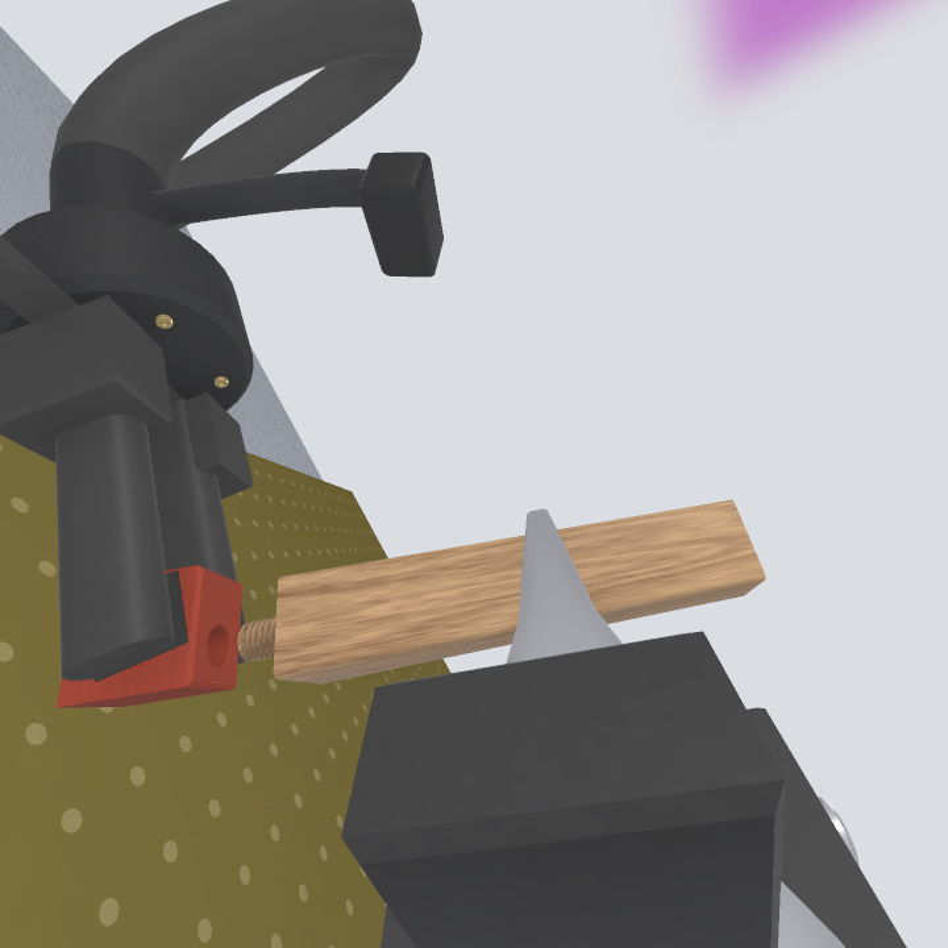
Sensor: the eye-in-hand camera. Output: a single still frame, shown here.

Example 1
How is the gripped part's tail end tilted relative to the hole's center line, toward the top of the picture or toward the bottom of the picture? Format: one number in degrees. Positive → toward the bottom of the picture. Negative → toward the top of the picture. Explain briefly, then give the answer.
Tip at (248, 642)
50 mm back along its center line: (436, 606)
If it were straight, that would be at (441, 610)
The difference has a component of 4.9 px toward the top of the picture
At about 4.19 px/mm, that's 4.9 / 4.19 = 1.2 mm
Its tail end leans asin(1.2 / 50) = 1° that way, so its tip points toward the bottom of the picture
Answer: -1

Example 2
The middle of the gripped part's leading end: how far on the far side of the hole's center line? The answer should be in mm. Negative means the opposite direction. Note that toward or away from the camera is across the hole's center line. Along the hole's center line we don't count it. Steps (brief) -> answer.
Tip at (248, 642), hole at (219, 646)
Gap along the axis ≈ 11.7 mm
Pushed straight in, it lands at (204, 649)
Its miss has a component of 15.5 px nearer to the camera
Scale that way ≈ 2.24 px/mm
Offset = 15.5 / 2.24 = 6.9 mm
Answer: -6.9

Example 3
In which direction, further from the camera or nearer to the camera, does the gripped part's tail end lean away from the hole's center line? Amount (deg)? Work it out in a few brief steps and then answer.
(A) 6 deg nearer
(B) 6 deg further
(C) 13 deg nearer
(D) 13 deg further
If it were straight, the gripped part would be seen about 62° from end-on
It's seen about 56° from end-on
Its tail end leans 62 - 56 = 6° nearer to the camera, so its tip points further from the camera
Answer: A
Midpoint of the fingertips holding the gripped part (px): (551, 572)
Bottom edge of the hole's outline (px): (220, 667)
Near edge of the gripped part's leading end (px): (236, 644)
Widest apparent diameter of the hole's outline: 42 px
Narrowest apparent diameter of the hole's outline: 23 px
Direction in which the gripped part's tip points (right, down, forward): [-0.97, 0.22, 0.13]
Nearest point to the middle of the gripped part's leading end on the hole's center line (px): (261, 639)
